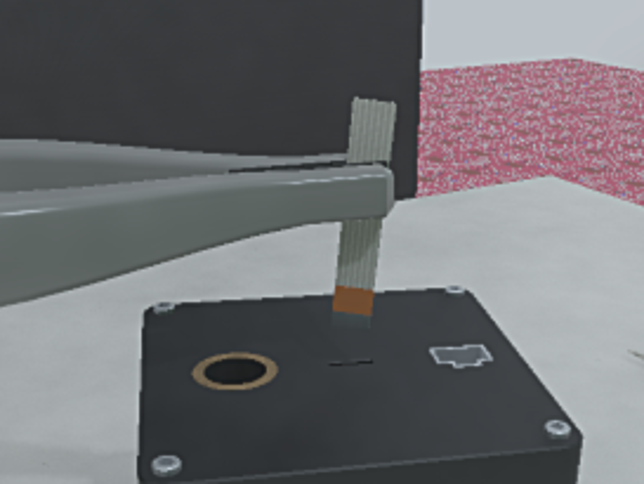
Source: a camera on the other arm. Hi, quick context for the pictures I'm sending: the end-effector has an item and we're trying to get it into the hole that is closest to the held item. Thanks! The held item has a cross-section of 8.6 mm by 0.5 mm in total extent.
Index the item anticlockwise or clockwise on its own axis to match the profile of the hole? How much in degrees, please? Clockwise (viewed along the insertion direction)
Unclear from this view: somewhere between 3° clockwise and 26° anticlockwise. A closer look or another angle would help.
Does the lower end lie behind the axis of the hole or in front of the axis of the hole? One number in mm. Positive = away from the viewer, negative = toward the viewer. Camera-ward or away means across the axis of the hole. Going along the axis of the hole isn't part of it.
-5
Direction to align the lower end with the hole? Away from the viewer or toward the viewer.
away
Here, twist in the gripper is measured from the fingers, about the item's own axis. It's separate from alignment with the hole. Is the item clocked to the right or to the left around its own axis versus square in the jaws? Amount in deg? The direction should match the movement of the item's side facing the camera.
Can't tell exactly from this view: somewhere between 21° left and 8° right. I'd look again from closer, or from another side.
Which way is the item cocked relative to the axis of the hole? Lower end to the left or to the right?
left
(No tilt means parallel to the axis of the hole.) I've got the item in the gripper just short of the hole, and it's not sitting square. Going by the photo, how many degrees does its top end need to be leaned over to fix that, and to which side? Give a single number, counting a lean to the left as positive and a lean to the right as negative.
6°
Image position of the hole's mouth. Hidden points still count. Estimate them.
(350,362)
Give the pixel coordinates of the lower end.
(349,329)
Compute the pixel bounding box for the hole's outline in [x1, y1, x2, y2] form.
[329, 359, 372, 365]
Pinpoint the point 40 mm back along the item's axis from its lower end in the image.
(369,149)
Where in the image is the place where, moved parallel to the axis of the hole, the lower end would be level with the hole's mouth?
(349,371)
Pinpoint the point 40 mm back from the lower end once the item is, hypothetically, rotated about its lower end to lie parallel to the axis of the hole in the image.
(350,147)
